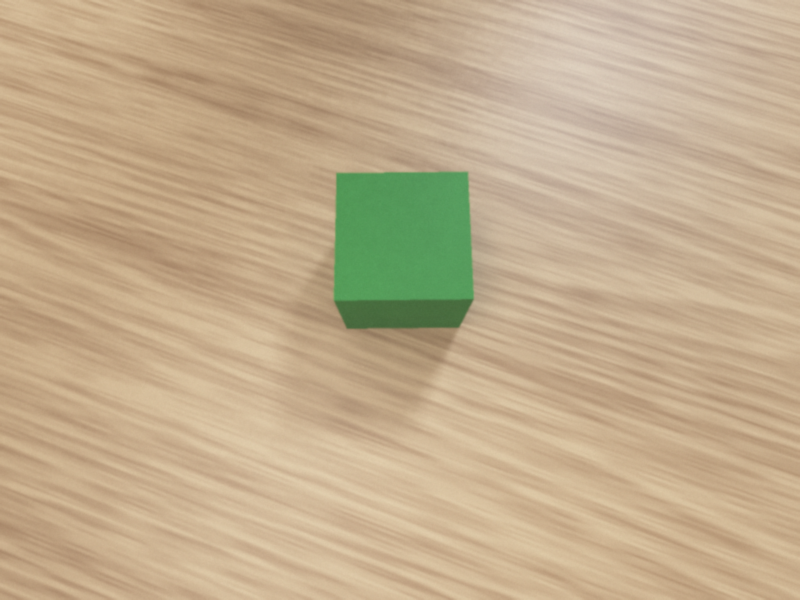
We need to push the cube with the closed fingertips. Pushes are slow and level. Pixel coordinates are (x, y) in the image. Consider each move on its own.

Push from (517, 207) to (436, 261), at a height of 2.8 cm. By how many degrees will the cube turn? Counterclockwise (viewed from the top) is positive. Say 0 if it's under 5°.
-19

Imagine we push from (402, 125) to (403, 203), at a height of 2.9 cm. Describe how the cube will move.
It slides along with almost no turn.

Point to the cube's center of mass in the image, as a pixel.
(402, 256)

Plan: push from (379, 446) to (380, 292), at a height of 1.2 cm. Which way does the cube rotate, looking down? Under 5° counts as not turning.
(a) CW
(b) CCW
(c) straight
a

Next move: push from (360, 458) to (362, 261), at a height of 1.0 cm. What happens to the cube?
It slides, and turns clockwise by about 60° (seen from above).

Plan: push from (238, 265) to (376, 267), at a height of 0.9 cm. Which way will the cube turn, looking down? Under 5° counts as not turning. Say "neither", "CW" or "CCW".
neither
